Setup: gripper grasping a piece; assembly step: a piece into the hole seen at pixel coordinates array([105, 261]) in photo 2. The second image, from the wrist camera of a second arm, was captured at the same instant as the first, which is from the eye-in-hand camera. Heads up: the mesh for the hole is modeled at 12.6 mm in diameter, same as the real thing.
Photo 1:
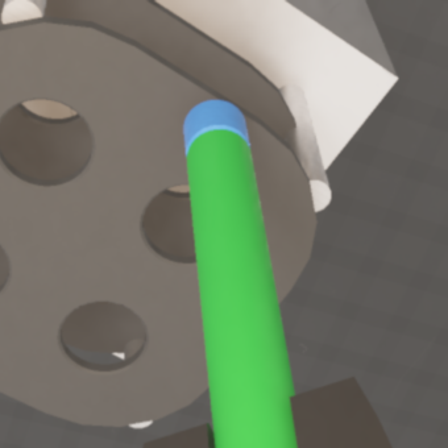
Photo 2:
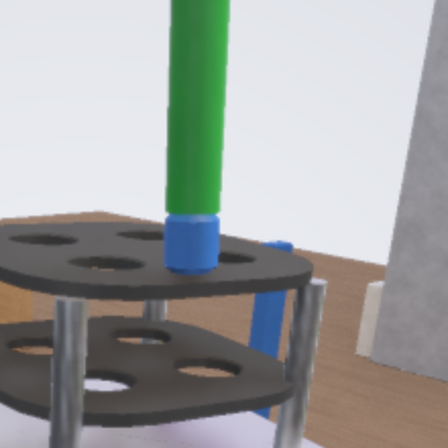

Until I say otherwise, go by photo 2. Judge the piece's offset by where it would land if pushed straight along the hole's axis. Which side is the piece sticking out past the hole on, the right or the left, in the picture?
right

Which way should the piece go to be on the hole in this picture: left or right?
left

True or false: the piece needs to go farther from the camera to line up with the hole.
True

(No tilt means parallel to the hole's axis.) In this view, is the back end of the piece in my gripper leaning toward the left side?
Yes

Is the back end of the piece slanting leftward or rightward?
It slants leftward.

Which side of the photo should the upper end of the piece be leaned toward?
The right.
